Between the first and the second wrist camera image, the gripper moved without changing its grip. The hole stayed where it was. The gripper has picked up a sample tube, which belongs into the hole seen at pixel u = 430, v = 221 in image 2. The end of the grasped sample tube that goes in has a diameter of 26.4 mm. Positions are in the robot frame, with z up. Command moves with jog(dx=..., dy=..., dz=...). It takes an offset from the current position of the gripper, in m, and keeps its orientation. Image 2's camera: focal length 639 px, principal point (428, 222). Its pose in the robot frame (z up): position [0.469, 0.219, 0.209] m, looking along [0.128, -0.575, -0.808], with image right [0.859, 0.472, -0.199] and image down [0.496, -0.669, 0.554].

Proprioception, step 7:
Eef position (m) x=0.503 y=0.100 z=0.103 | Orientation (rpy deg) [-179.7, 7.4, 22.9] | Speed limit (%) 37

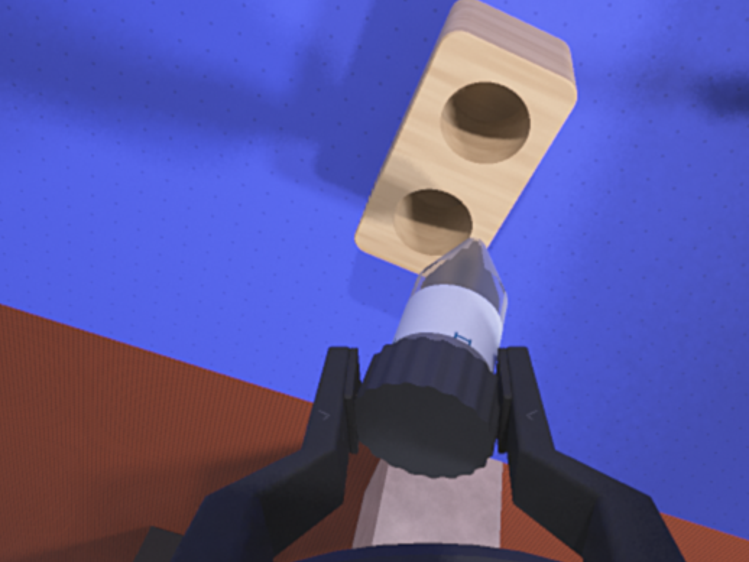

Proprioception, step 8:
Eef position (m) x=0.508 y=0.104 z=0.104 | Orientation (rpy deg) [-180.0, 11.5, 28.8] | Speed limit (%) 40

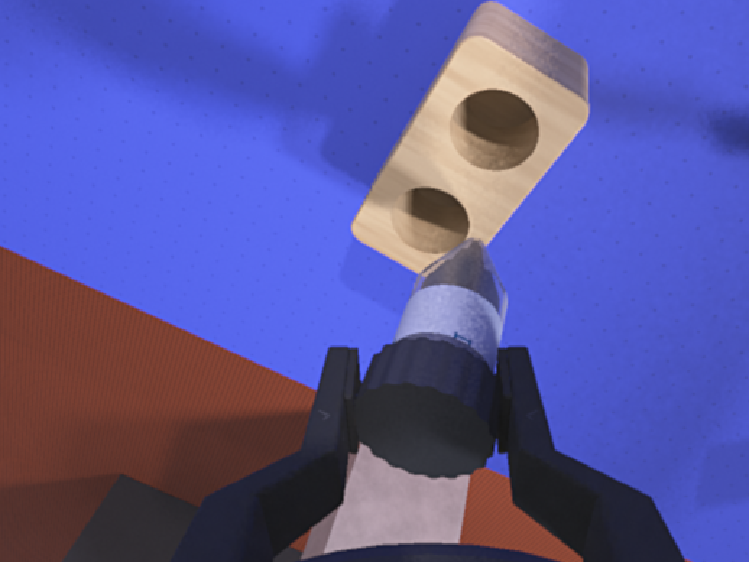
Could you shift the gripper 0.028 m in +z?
jog(dx=0.000, dy=0.000, dz=0.028)

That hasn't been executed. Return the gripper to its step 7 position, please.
jog(dx=-0.005, dy=-0.004, dz=-0.001)

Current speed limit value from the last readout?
40%

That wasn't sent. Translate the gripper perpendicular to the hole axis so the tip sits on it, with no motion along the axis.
jog(dx=-0.013, dy=-0.011, dz=0.000)
